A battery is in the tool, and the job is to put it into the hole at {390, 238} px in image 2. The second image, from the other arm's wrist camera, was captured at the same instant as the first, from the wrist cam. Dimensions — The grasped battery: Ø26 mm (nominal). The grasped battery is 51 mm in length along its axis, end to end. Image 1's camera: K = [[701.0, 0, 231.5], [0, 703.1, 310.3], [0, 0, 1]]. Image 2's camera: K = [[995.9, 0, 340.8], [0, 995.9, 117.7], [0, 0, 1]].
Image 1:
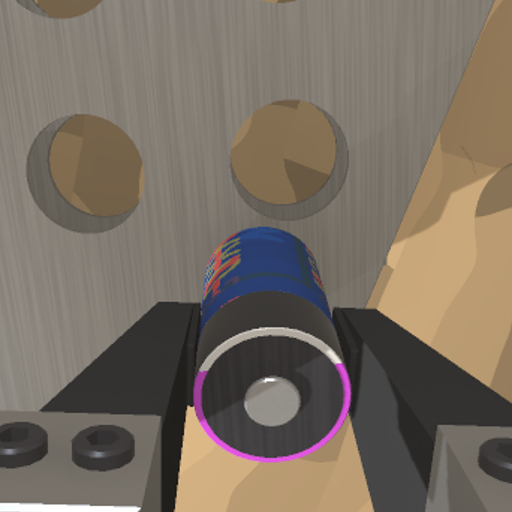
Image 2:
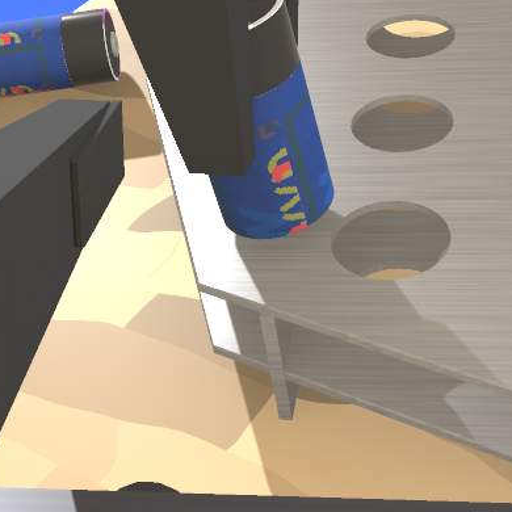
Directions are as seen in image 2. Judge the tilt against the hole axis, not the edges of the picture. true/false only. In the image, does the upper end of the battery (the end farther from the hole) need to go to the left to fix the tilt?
false
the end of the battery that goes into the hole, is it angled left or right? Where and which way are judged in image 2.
right
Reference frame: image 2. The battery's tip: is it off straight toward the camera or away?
Toward, by 1.7°.
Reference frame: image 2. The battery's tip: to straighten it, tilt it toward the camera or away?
Away, by 1.7°.
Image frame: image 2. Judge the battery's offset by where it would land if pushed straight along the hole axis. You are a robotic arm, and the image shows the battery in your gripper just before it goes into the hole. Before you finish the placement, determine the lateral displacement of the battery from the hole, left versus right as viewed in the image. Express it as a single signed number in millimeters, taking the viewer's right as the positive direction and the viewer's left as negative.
-23.8 mm
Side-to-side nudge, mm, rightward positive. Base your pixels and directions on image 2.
23.8 mm
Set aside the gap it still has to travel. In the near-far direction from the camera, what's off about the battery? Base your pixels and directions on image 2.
It's too far from the camera.
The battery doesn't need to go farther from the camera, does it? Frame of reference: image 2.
No, it doesn't.
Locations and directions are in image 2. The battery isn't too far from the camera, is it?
Yes, it is.
